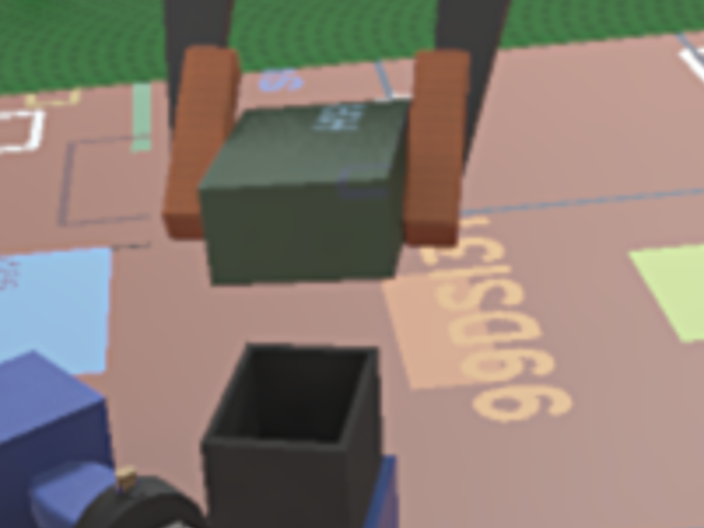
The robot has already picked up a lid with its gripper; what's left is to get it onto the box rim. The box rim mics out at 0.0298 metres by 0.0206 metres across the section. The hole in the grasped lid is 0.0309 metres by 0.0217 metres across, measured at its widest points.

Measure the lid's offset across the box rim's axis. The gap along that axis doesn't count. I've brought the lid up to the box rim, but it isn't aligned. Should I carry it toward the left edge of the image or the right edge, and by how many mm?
The left edge, 5 mm
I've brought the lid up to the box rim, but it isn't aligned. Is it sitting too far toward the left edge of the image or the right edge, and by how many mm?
The right edge, 5 mm
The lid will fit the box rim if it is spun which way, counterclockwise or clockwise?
clockwise
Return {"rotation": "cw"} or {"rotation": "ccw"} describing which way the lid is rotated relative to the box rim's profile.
{"rotation": "ccw"}
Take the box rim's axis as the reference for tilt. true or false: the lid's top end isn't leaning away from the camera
false
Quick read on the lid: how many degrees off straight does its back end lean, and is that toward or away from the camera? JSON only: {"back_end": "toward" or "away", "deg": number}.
{"back_end": "away", "deg": 3}
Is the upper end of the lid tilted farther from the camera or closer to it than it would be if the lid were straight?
farther
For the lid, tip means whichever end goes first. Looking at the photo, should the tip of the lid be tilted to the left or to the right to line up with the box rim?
To the left.
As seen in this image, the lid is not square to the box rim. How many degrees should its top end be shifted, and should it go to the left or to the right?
2 degrees, to the right
